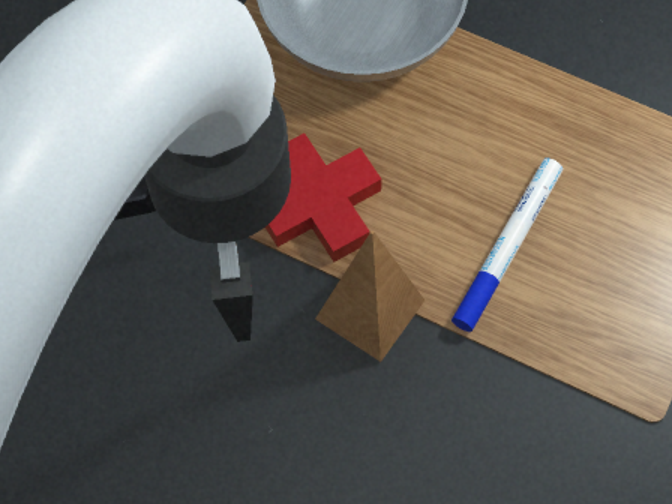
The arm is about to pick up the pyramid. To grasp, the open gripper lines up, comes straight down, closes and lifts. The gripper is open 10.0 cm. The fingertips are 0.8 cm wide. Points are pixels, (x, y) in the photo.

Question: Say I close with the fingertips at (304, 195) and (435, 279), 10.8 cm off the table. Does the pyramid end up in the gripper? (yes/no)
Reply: yes
